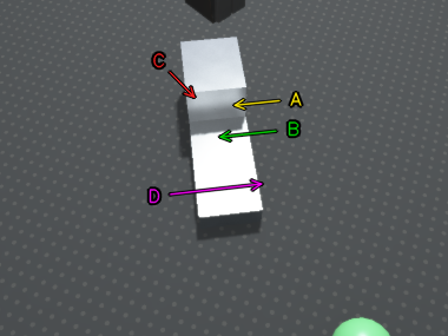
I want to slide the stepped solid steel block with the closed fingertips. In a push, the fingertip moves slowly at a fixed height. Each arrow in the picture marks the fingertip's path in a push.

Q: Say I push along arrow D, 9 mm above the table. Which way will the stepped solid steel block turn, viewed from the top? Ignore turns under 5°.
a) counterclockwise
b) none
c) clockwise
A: a
